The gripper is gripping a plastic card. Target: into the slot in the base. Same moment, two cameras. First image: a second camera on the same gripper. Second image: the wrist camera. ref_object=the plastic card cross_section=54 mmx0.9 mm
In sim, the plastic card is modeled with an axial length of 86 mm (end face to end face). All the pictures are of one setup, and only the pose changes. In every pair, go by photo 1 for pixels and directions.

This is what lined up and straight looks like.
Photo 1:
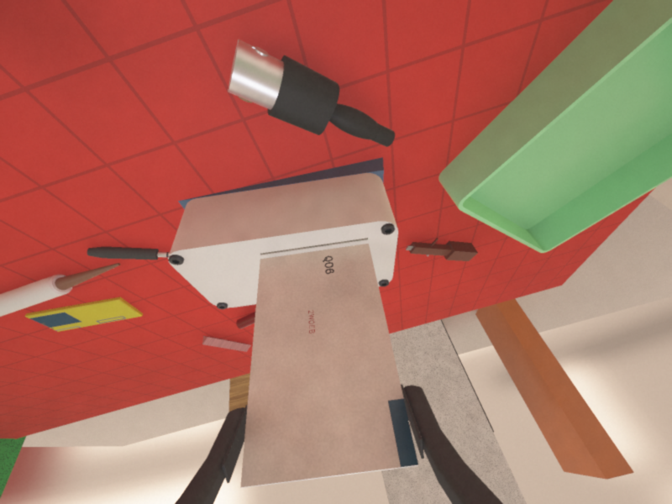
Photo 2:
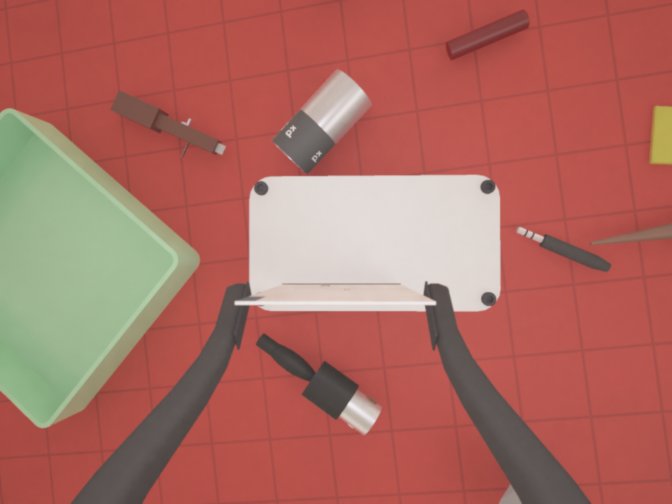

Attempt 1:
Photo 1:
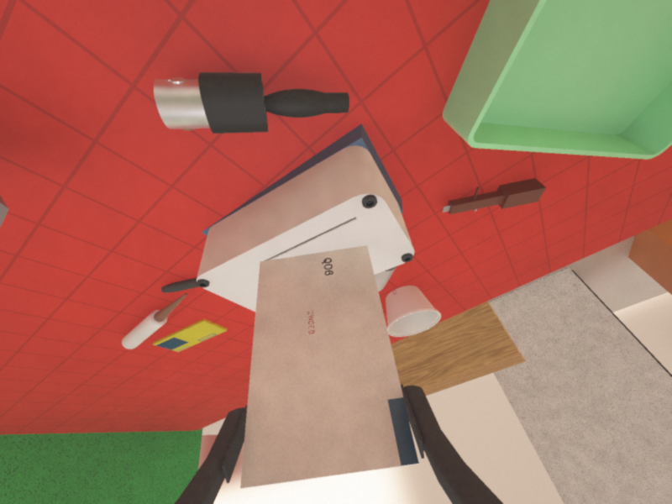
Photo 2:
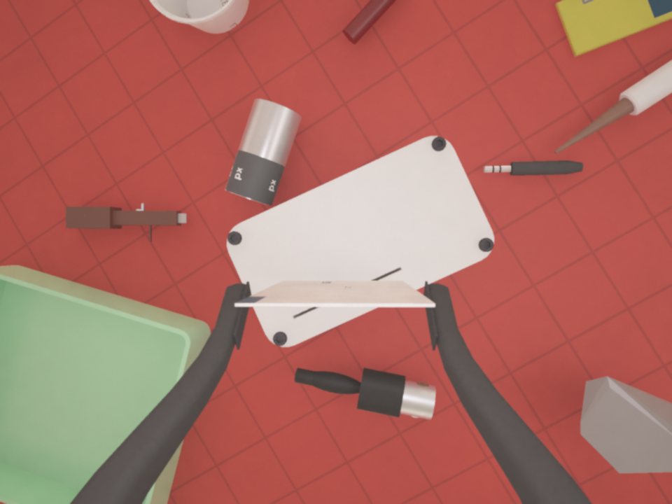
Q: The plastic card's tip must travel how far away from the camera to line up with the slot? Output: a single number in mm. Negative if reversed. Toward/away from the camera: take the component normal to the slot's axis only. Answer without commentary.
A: -5.1

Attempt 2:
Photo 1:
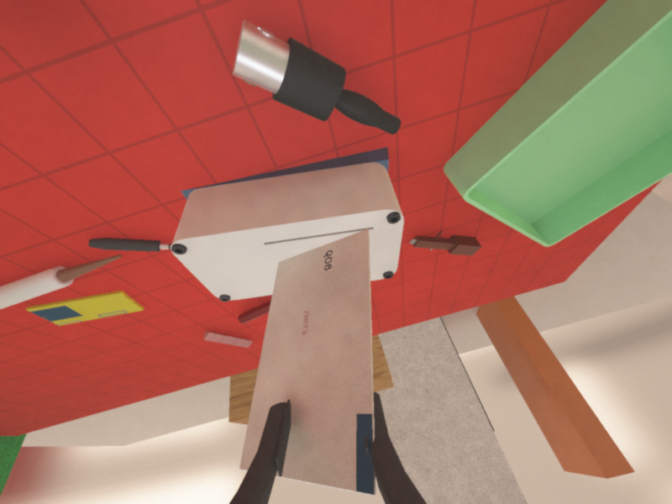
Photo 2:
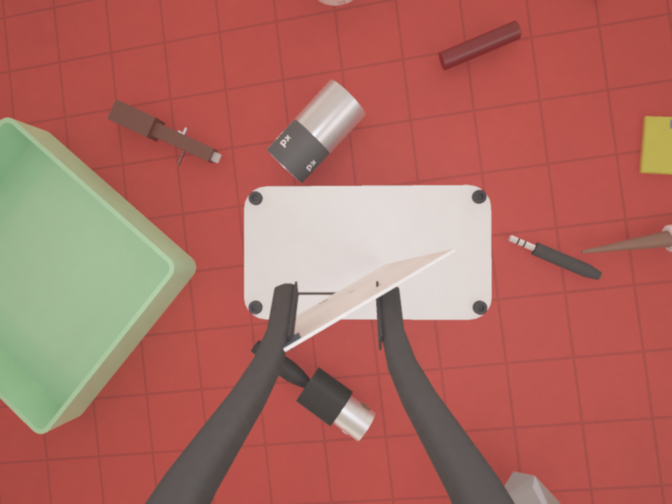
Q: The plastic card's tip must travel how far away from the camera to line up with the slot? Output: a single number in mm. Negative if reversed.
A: -0.1

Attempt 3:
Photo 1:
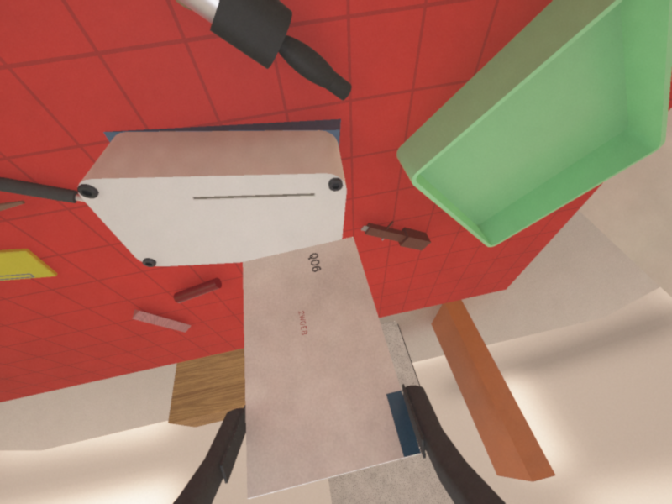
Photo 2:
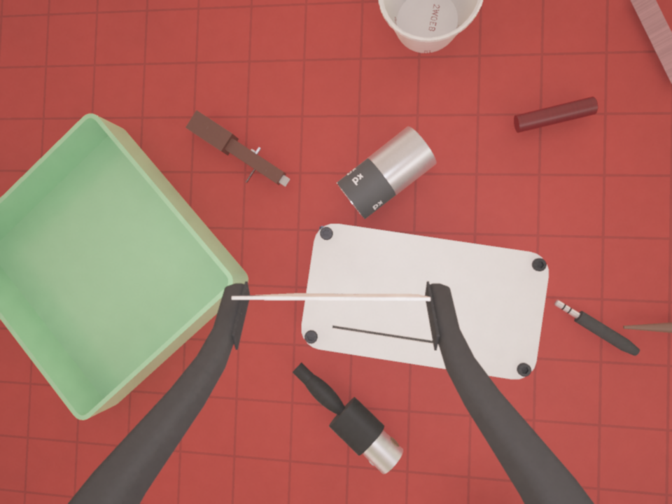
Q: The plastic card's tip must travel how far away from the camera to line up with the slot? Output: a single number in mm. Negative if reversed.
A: -15.6
